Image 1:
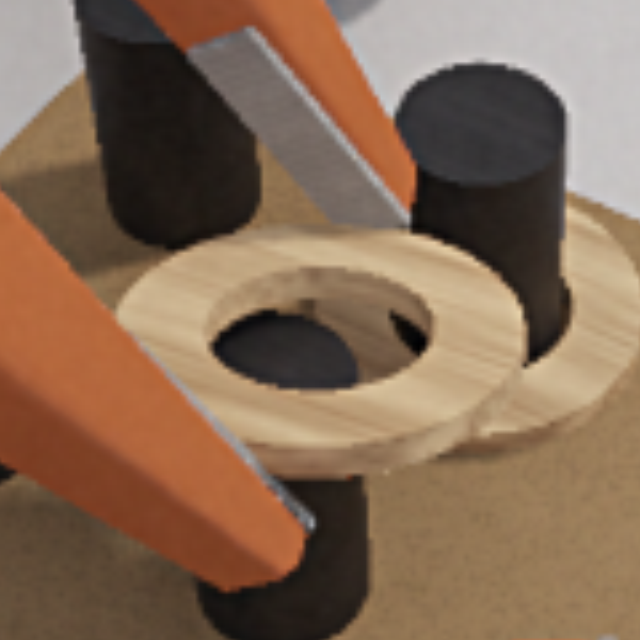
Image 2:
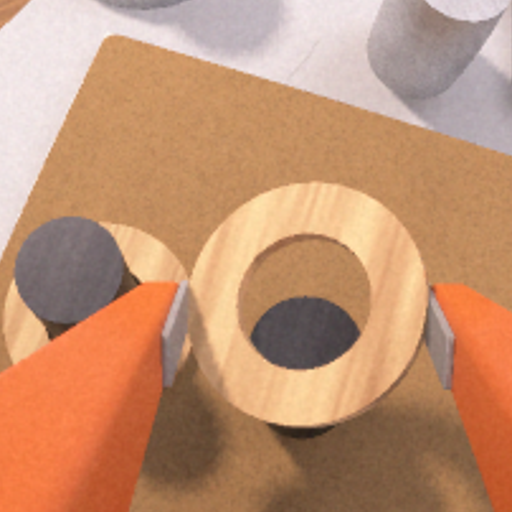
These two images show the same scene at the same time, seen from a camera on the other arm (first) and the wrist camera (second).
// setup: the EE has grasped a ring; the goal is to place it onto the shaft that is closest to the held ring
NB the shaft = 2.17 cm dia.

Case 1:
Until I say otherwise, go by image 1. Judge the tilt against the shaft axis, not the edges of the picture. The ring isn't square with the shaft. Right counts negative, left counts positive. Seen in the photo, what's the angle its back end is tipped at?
-2.9°
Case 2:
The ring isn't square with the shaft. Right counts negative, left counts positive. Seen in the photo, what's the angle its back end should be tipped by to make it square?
2.9°
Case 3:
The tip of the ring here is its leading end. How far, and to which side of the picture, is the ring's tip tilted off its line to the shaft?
2.9° to the left
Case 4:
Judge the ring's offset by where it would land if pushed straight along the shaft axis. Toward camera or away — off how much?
2.6 mm toward the camera.
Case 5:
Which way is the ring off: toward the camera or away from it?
Toward the camera, 2.6 mm.
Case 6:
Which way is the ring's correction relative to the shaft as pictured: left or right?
Left
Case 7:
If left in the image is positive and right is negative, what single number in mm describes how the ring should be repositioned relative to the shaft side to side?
+6.6 mm
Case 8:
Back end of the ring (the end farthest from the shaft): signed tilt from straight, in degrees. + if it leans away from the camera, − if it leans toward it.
16.2°
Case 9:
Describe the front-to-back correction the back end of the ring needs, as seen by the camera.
Leaning toward the camera
